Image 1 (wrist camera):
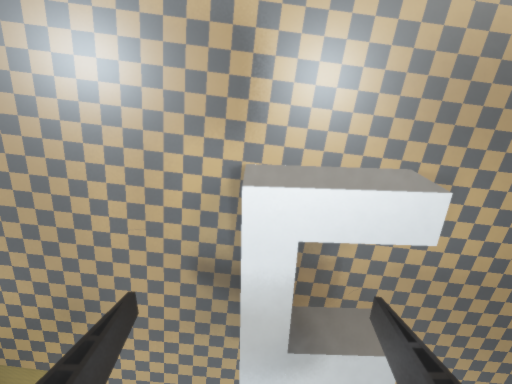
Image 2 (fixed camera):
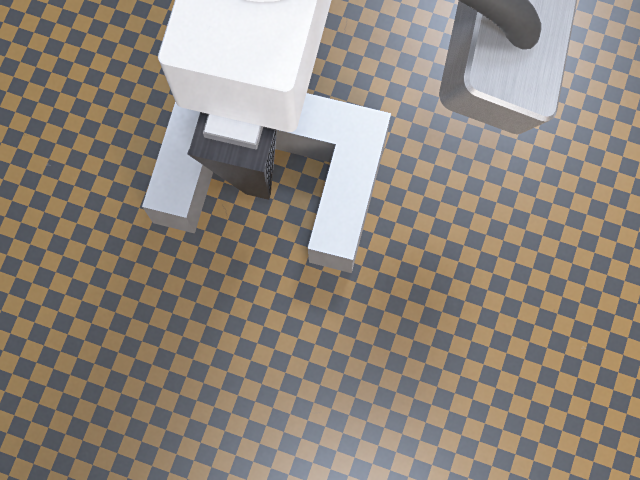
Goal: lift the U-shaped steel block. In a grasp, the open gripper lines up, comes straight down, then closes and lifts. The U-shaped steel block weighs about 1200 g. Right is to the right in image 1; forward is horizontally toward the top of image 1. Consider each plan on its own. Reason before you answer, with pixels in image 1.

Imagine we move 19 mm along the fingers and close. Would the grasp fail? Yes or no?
Open fingertips: [152, 274] and [357, 278]
Their height above the table: 14 mm
Way in: clear.
The fingers overlap it by 17 mm from their tips.
Width at the pads: 22 mm
Once gripped, the pads press on it head-on.
Weight: about 1200 g
Center of mass: [306, 280], 19 mm horizontally from the middle of where it's gripped
The pads can hold that.
Answer: No

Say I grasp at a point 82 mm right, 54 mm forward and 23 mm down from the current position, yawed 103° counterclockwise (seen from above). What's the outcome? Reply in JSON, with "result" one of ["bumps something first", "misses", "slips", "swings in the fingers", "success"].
Open fingertips: [448, 41] and [440, 265]
Their height above the table: 10 mm
Way in: clear.
Between the pads: nothing. They close 3 mm to the side of it.
Answer: {"result": "misses"}

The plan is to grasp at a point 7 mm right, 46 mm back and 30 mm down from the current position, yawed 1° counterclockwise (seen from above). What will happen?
Open fingertips: [180, 327] and [352, 330]
Their height above the table: 3 mm
Way in: a finger hits the U-shaped steel block at [371, 366].
Answer: A finger hits the U-shaped steel block on the way in.

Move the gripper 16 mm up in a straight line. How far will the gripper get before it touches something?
Path of the gripper's tip: [254, 305] to [253, 336]
Height above the table: 33 mm to 49 mm
Nothing is in the way.
Answer: All the way
